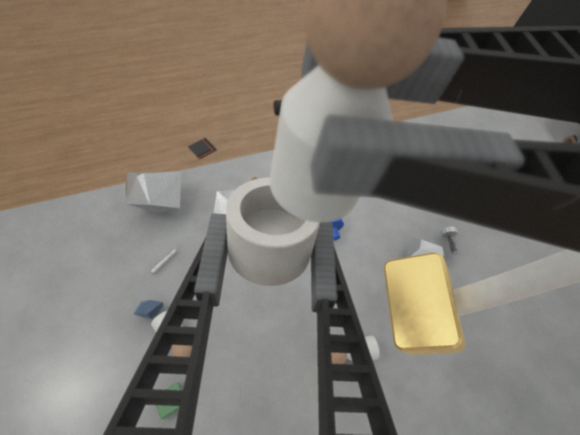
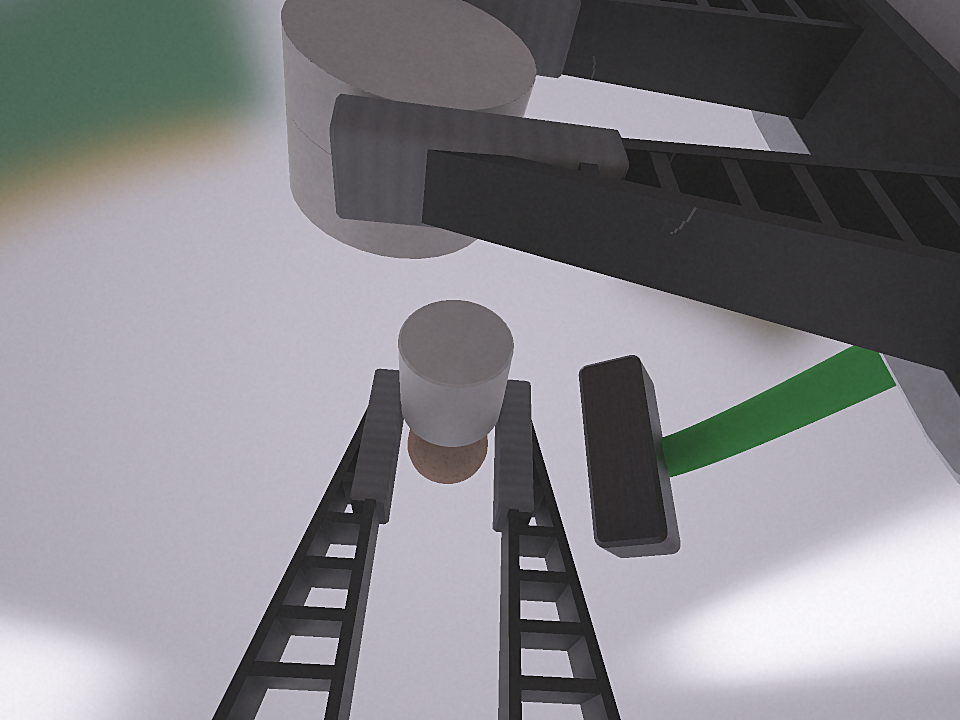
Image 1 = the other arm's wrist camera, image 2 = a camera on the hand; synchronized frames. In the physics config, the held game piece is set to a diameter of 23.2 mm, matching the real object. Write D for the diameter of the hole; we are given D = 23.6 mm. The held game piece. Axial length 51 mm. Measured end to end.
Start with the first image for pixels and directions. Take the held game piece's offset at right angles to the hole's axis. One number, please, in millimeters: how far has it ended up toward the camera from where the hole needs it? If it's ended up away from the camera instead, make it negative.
+14.5 mm
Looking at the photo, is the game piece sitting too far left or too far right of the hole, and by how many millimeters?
Too far right, 10.5 mm
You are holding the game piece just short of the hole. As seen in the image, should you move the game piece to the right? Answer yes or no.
No
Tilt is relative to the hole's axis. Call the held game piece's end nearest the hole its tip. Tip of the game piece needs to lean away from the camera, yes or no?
No
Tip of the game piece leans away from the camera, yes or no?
Yes
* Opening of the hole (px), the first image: (274, 208)
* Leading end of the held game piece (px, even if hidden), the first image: (314, 185)
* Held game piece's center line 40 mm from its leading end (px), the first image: (369, 24)
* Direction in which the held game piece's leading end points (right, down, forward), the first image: [-0.16, 0.54, 0.82]
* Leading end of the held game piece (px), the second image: (456, 339)
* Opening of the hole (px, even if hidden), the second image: (395, 189)
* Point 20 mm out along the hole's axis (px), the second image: (384, 274)
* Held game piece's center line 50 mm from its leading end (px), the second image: (446, 459)
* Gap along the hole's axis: 26.1 mm
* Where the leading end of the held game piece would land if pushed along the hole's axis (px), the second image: (488, 241)
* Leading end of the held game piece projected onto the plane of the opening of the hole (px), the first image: (300, 246)
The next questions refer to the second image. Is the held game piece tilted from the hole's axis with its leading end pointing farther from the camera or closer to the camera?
Farther
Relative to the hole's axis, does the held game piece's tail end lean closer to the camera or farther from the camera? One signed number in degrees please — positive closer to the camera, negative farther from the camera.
+2
